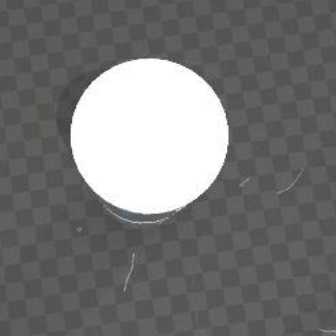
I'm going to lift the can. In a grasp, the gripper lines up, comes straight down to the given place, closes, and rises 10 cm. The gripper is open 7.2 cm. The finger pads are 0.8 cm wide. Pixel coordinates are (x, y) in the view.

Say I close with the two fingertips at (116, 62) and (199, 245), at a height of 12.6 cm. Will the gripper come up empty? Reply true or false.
false
